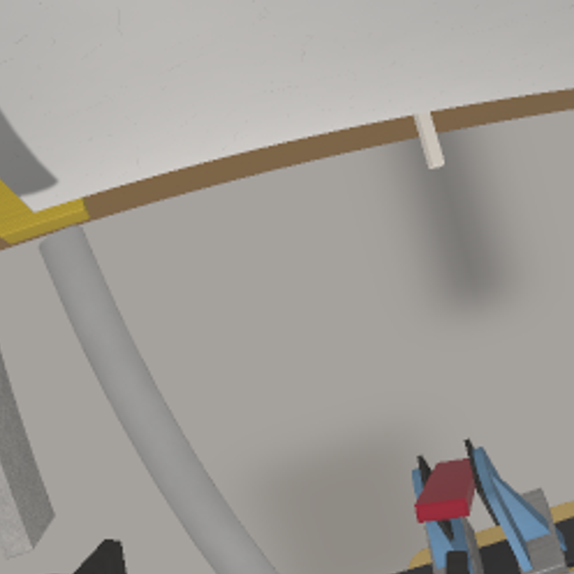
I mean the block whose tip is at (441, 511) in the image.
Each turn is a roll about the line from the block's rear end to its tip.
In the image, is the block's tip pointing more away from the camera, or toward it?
Toward

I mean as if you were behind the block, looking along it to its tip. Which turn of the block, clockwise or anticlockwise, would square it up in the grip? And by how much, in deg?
11° clockwise

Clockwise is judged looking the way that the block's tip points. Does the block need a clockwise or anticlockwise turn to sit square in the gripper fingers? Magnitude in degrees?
11° clockwise

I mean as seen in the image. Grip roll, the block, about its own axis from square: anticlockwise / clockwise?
Clockwise
